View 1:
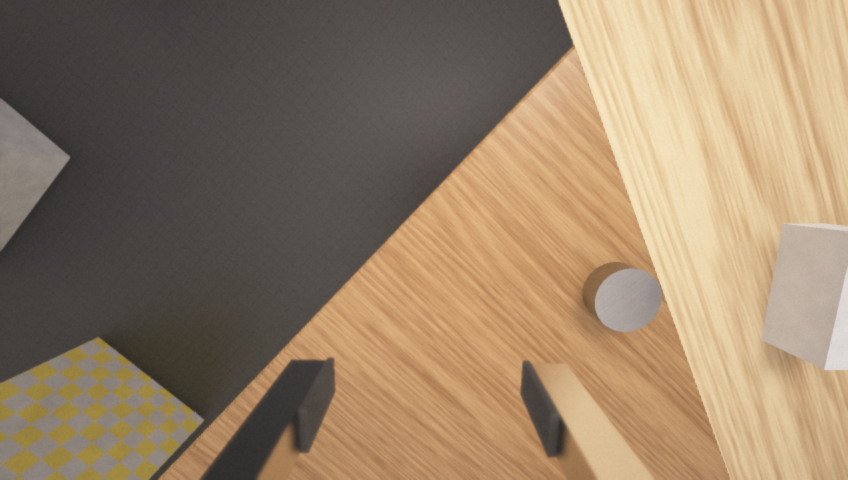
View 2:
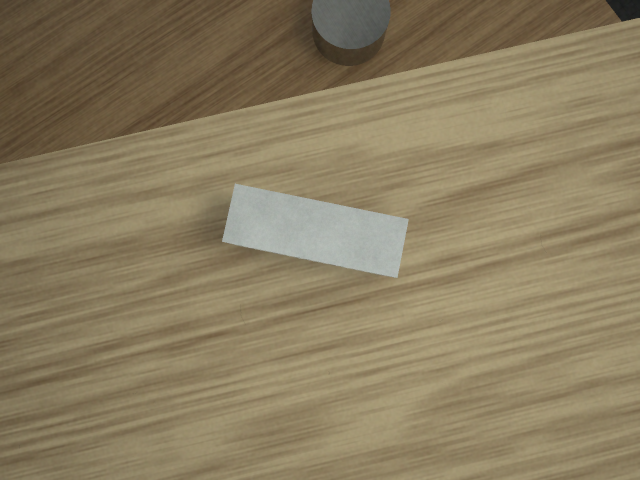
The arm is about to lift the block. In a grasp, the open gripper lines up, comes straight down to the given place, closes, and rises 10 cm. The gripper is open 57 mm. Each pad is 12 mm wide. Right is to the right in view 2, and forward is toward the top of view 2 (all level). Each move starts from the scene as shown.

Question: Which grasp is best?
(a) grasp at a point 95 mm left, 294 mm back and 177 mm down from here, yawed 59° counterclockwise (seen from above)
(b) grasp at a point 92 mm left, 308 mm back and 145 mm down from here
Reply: (b)

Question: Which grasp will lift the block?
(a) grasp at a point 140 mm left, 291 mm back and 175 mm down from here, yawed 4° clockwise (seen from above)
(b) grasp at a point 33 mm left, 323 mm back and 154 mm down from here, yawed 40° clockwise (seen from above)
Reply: (a)

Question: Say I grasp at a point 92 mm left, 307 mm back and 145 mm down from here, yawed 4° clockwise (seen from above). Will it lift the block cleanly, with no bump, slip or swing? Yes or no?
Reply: Yes

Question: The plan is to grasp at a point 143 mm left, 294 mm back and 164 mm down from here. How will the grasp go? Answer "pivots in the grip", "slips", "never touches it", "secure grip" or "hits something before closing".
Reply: secure grip

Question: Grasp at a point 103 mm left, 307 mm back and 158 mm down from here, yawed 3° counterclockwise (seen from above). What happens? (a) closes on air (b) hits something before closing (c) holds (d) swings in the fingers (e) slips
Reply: c

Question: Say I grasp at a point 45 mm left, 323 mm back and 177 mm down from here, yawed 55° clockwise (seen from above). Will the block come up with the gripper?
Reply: No

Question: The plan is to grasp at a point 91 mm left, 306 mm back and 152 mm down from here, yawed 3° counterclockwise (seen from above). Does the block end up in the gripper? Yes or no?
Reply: Yes

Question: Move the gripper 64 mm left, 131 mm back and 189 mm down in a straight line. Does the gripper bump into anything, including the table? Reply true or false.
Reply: true

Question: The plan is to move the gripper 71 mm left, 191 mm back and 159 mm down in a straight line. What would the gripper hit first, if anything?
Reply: Nothing

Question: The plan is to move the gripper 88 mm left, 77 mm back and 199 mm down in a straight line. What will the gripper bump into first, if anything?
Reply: The table

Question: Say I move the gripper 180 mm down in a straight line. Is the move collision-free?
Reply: Yes.
